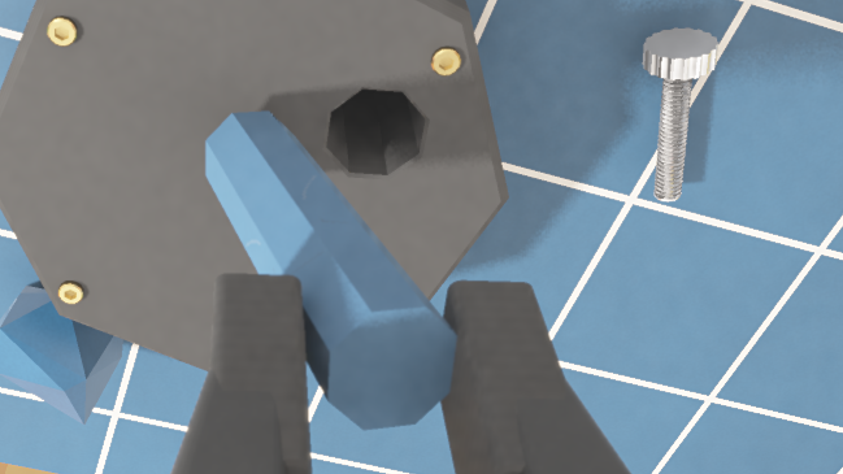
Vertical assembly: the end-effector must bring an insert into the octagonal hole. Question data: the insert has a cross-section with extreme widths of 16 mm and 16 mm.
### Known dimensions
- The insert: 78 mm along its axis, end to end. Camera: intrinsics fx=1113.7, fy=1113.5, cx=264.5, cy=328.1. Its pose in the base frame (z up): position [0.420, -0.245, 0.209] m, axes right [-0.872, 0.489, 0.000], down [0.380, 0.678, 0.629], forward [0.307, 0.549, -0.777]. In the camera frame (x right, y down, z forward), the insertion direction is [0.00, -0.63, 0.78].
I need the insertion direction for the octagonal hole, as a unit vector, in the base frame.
[0.00, 0.00, -1.00]
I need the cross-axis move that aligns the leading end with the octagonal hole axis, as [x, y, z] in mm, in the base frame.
[-19.8, 11.9, 0.0]
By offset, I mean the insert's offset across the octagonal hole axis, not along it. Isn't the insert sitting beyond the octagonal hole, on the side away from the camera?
No
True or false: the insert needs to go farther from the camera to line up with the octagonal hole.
True
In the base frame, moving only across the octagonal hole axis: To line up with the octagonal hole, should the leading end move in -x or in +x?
-x
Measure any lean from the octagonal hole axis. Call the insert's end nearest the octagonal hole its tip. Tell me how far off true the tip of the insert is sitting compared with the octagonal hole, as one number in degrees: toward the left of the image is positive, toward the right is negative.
14°
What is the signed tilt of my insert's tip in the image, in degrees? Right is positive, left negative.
-14°
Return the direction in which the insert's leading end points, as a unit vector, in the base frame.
[0.29, 0.05, -0.96]
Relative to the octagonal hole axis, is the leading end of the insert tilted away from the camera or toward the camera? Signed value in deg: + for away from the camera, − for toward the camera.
+10
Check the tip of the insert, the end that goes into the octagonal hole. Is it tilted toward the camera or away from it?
Away from it
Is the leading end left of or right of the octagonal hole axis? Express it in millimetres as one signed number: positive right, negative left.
-23
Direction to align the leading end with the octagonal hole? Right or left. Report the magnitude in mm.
right, 23 mm
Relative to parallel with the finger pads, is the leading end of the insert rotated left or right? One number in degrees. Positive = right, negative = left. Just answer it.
-13
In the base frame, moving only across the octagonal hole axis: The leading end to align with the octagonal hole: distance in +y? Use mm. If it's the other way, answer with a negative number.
+12
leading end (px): x=250, y=155
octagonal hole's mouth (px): x=375, y=135
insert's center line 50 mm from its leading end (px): x=327, y=271
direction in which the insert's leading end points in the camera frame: [-0.23, -0.46, 0.86]
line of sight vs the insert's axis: 23 deg
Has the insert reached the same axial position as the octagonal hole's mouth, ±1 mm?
no
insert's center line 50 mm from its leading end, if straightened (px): x=246, y=333
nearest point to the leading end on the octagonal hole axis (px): x=379, y=158
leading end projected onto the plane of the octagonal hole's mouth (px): x=250, y=131
